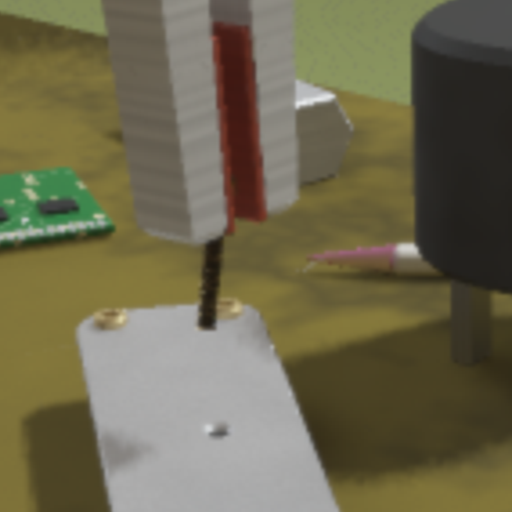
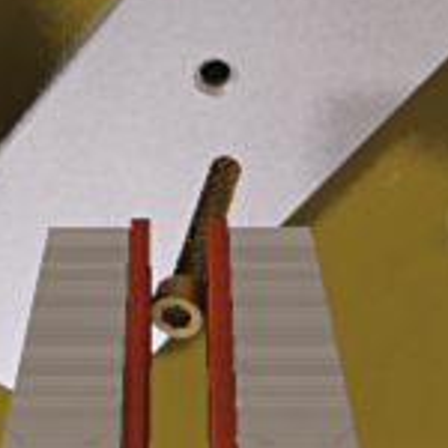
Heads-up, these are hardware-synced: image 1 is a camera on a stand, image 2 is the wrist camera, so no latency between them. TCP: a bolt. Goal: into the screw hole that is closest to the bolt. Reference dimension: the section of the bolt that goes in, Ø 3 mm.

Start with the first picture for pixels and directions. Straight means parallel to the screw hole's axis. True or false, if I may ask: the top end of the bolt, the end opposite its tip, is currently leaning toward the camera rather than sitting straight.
False
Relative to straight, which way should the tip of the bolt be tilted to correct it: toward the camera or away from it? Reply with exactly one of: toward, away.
away
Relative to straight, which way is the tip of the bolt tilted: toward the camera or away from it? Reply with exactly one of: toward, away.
toward
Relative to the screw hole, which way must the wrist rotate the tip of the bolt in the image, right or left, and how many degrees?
Right, 8 degrees
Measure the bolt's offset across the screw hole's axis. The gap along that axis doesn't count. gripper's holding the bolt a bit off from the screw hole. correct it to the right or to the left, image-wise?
to the right
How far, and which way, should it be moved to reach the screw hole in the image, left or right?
1 mm right
